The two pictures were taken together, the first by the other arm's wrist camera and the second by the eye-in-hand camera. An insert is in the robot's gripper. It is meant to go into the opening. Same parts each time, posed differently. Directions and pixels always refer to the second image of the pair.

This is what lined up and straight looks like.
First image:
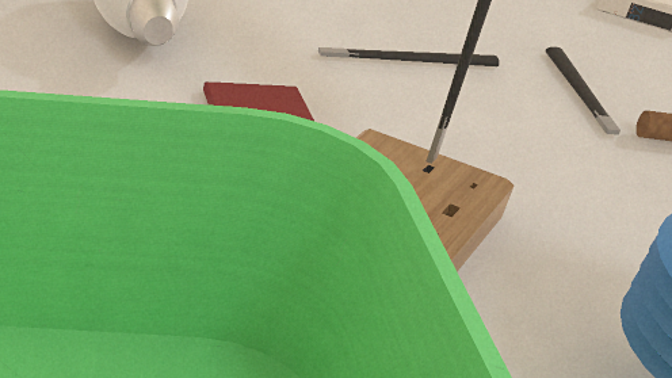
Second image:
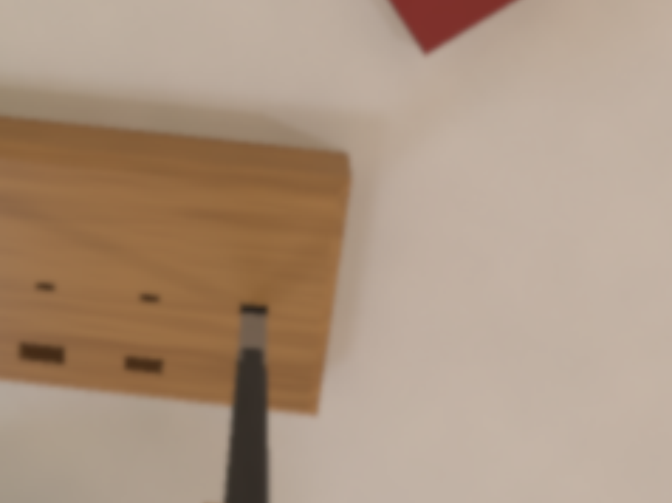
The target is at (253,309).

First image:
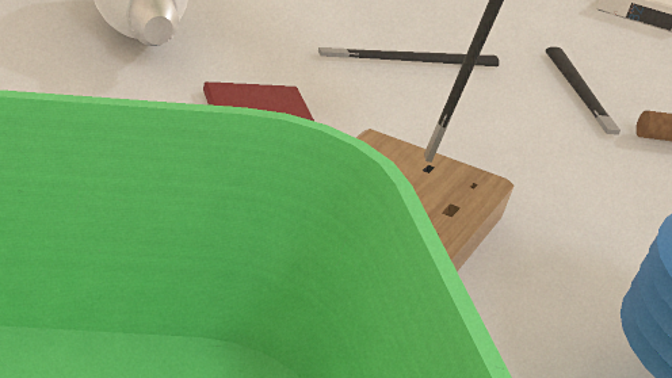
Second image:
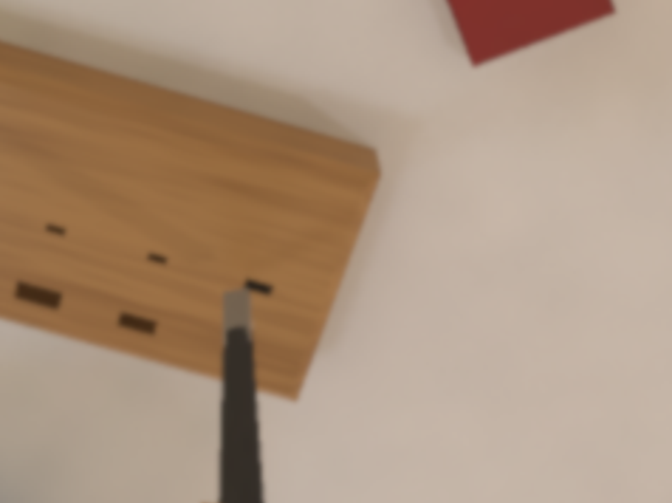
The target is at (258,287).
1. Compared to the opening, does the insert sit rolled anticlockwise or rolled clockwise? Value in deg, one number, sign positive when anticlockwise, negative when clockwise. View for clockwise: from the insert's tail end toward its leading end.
28
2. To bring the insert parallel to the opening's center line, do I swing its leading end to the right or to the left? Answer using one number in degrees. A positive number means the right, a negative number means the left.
3
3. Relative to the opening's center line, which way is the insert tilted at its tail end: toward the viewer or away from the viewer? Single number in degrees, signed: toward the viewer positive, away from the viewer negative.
-5
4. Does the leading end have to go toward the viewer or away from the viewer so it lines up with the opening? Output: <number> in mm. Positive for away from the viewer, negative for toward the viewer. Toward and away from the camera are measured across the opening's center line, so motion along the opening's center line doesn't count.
1.0
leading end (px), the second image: (237,293)
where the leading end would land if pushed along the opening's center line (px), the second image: (237,279)

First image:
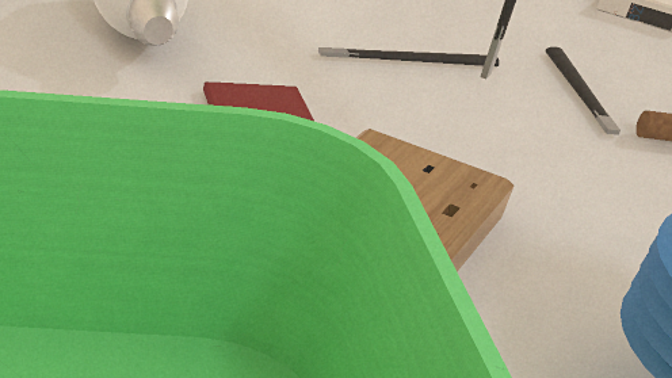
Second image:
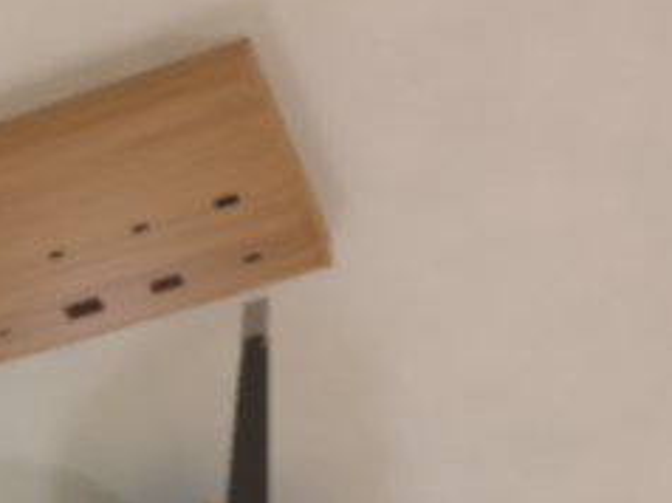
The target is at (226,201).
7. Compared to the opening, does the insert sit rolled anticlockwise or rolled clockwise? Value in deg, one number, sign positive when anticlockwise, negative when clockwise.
0
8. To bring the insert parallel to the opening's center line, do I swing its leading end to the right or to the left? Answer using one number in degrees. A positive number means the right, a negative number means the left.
0
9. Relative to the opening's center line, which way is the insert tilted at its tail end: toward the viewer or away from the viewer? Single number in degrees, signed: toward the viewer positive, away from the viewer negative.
1
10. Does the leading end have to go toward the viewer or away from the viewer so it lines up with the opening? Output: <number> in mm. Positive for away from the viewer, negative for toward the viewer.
-2.2
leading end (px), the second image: (257,303)
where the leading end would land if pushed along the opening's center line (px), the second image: (262,216)
